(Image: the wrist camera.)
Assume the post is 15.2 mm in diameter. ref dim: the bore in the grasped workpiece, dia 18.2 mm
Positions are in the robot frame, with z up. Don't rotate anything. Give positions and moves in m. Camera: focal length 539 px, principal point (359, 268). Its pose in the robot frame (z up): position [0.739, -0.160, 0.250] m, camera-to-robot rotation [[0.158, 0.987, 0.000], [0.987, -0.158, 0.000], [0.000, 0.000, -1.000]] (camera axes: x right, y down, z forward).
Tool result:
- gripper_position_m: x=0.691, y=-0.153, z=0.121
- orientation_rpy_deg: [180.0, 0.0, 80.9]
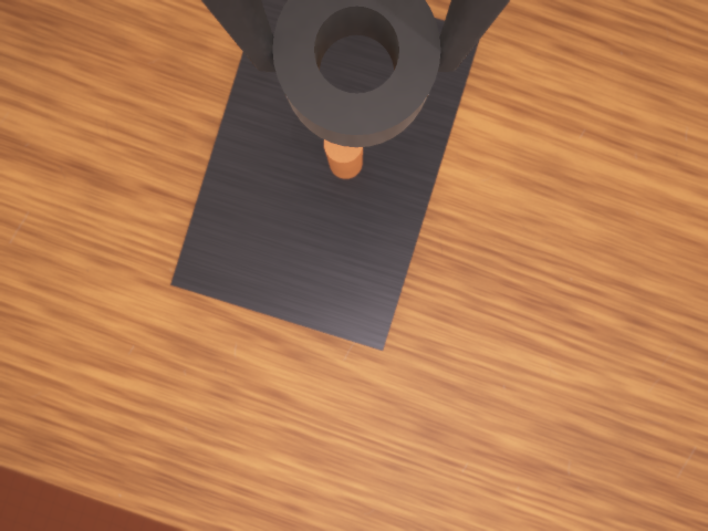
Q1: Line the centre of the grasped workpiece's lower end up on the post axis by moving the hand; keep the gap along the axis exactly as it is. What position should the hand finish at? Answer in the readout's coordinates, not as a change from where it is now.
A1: x=0.689, y=-0.158, z=0.121

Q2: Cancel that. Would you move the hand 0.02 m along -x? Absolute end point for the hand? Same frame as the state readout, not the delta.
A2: x=0.671, y=-0.153, z=0.121
